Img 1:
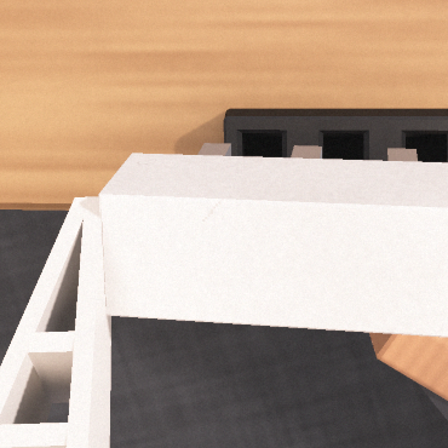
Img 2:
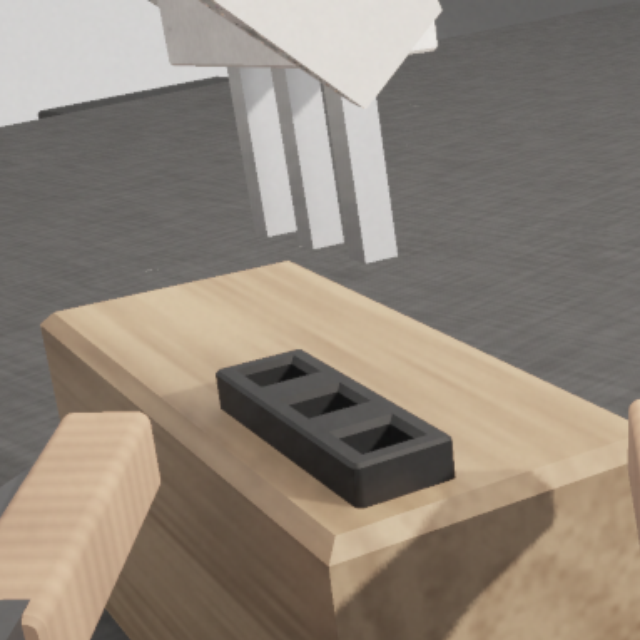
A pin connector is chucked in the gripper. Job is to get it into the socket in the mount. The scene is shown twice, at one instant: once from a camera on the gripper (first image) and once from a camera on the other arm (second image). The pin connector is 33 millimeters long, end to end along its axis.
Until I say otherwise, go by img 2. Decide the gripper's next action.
Swing the pin connector's back end 2.1 degrees right and 4.0 degrees to the near side, pivoting on its leading end. Move the pin connector 1.7 mm left and 6.5 mm to the near side. Then push it straight in.
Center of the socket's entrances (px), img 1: [343, 154]
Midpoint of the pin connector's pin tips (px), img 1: [308, 159]
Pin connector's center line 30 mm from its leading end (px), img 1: [286, 252]
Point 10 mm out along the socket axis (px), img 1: [346, 176]
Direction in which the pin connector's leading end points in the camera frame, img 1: [0.19, -0.16, 0.97]
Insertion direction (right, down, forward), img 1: [0.11, -0.16, 0.98]
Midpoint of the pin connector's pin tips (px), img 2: [321, 243]
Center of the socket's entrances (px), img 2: [324, 399]
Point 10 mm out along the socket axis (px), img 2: [313, 311]
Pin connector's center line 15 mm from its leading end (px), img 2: [299, 101]
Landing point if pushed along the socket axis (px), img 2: [337, 377]
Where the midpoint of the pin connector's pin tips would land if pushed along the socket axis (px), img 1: [307, 126]
